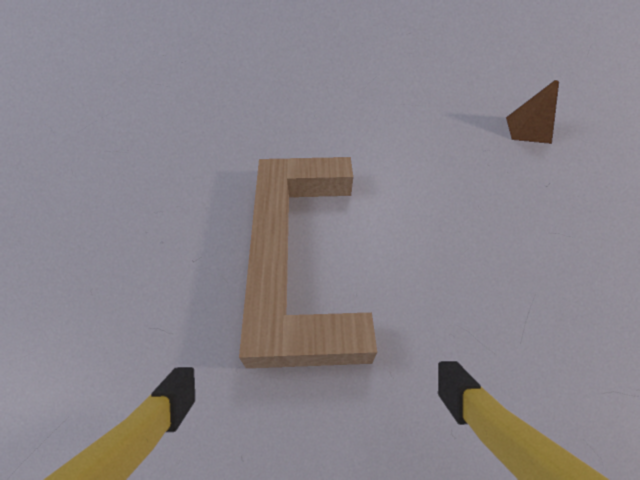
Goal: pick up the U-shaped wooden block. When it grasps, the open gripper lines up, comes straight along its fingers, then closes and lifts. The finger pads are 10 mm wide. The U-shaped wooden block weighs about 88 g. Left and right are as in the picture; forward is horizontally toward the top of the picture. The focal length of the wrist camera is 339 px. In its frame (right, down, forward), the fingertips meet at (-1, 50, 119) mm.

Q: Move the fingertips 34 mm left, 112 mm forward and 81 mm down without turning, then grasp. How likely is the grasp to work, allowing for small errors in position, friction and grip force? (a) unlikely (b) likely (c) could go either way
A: b

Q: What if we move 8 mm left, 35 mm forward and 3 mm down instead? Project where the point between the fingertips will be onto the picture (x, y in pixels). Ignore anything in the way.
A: (299, 295)

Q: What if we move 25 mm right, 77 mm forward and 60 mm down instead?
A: (357, 275)

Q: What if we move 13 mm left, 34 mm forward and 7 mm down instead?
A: (287, 302)

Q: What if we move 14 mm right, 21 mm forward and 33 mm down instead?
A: (346, 350)
